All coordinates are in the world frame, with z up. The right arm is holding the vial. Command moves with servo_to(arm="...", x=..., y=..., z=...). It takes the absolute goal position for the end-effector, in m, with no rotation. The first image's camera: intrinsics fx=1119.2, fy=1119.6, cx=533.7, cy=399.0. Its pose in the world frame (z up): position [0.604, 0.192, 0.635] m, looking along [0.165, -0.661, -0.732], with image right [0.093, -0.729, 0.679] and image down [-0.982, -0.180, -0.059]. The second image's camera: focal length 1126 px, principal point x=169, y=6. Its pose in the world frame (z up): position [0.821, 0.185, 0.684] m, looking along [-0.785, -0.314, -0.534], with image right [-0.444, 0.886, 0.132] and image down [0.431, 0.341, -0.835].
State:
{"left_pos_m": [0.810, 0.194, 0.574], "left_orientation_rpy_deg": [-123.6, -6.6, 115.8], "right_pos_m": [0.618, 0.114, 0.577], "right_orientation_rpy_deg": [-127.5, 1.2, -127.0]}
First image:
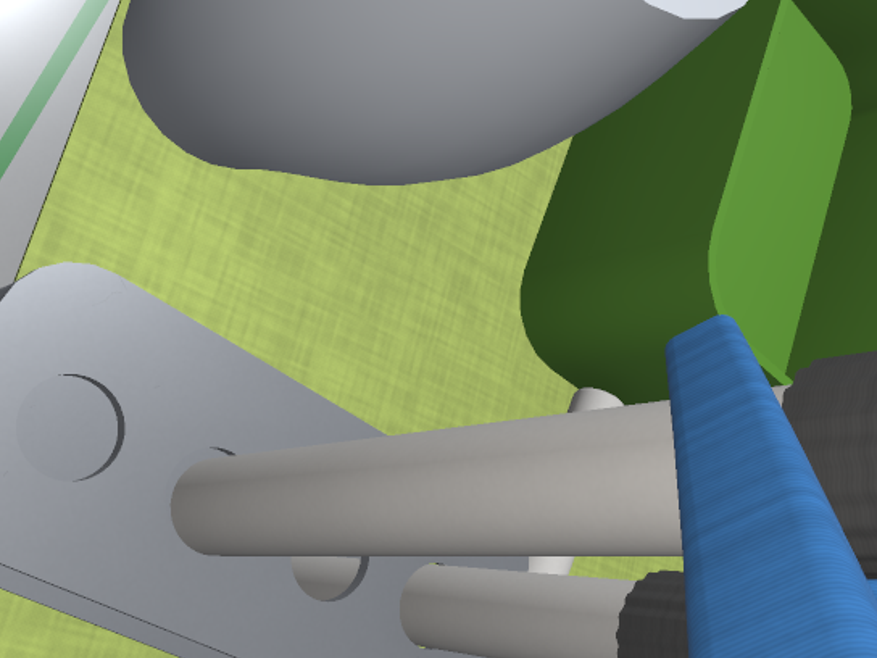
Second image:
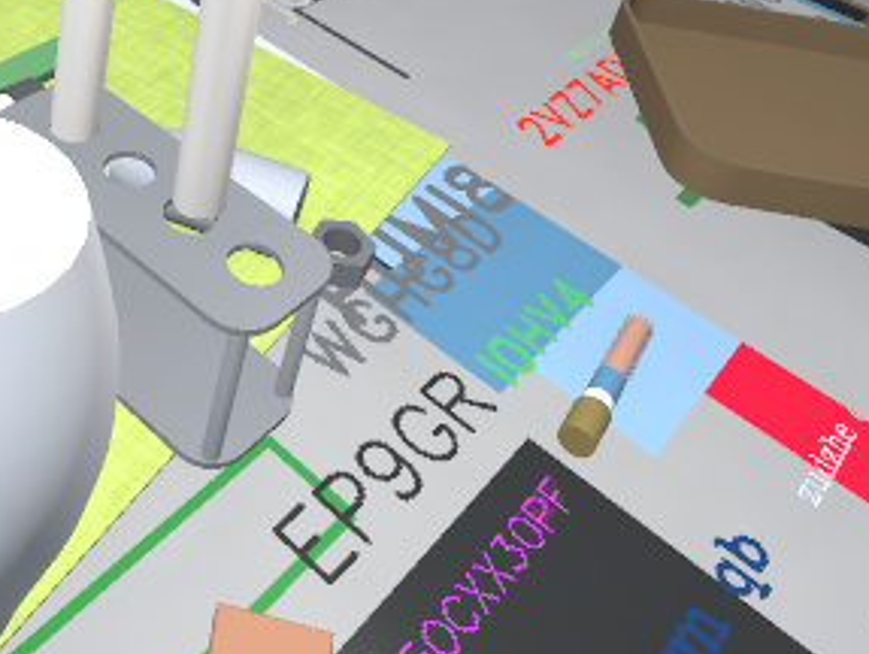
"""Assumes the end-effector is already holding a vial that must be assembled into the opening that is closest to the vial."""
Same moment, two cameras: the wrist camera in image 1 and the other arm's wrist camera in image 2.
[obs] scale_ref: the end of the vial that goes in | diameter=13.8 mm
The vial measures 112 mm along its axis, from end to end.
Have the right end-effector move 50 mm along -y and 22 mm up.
servo_to(arm="right", x=0.618, y=0.064, z=0.599)
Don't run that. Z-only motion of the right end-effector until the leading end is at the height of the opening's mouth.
servo_to(arm="right", x=0.618, y=0.114, z=0.574)
